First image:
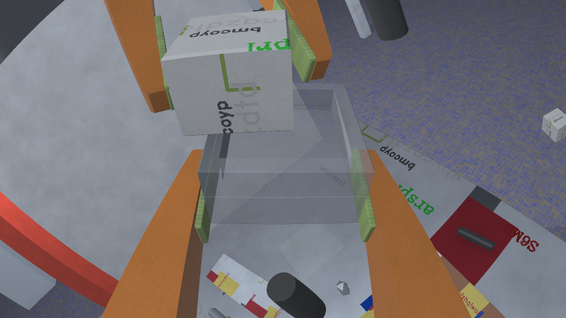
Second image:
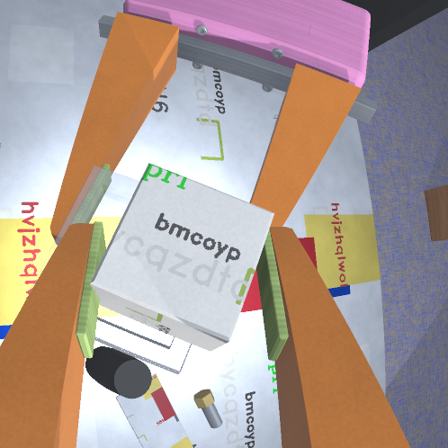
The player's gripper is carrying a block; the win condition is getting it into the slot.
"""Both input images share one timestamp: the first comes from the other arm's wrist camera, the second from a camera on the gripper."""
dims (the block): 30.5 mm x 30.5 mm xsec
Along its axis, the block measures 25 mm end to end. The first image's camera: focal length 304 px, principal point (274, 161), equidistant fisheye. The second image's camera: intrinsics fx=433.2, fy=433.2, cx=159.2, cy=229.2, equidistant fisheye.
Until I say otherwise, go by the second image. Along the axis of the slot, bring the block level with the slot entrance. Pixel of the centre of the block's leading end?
(176, 280)
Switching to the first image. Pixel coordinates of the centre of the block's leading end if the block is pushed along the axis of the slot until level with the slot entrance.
(243, 116)
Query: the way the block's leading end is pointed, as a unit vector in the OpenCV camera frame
[0.06, 0.71, 0.70]
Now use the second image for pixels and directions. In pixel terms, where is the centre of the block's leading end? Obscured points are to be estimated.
(176, 275)
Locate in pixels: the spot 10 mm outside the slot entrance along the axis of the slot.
(130, 248)
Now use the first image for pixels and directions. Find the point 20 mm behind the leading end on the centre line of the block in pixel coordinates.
(233, 43)
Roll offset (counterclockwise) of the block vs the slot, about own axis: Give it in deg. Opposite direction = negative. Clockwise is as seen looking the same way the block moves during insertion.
0
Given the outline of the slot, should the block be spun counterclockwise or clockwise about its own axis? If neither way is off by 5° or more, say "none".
none
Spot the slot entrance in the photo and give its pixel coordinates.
(285, 118)
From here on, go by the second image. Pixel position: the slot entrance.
(133, 260)
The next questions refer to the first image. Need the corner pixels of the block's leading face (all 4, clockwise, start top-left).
(205, 83), (287, 77), (291, 130), (186, 135)
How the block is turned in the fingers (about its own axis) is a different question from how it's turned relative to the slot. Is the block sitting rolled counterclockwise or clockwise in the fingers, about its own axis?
Clockwise
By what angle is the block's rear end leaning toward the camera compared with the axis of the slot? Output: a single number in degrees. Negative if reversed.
+1
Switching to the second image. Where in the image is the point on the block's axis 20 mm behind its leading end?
(185, 252)
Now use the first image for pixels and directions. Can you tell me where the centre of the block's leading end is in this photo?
(241, 103)
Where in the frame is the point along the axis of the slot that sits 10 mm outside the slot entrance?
(285, 90)
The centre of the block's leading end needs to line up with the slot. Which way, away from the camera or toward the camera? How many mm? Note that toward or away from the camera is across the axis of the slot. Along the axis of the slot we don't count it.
Toward, 1.6 mm
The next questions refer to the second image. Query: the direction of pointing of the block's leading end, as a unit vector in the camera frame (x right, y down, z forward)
[-0.05, 0.36, 0.93]
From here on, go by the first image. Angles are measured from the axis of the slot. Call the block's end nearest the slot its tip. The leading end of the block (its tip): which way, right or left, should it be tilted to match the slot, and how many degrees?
Left, 3°
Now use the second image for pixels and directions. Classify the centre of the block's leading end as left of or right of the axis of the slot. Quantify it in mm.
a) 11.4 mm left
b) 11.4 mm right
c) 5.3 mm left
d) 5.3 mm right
b
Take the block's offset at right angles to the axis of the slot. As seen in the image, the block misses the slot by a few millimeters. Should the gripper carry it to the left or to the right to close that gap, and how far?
To the left, 11.4 mm
